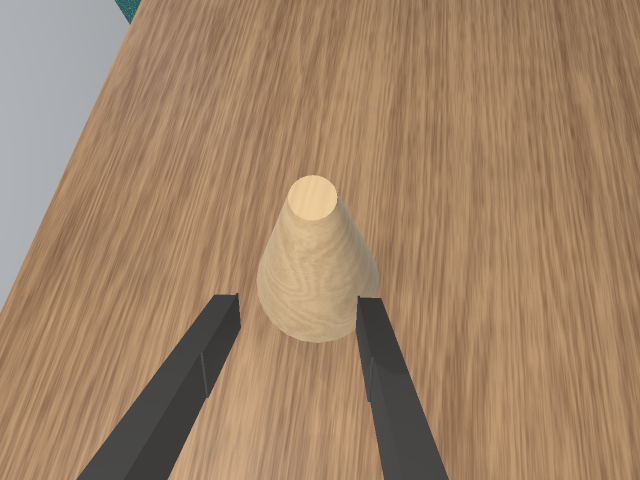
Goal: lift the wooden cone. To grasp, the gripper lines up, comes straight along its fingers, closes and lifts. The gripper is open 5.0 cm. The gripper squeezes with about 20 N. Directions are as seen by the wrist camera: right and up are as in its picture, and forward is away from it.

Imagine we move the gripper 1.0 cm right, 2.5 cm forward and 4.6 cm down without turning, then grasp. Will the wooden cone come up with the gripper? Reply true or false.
false

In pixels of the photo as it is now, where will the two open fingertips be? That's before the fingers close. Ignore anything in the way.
(271, 388) and (369, 391)

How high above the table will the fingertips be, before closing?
0.8 cm

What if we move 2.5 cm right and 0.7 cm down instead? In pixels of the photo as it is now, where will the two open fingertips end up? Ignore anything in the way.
(297, 326) and (414, 329)

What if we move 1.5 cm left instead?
(205, 310) and (322, 313)

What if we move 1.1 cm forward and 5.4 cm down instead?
(246, 420) and (354, 423)

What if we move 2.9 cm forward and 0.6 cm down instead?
(255, 308) and (349, 310)

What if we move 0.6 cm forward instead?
(243, 307) and (355, 309)
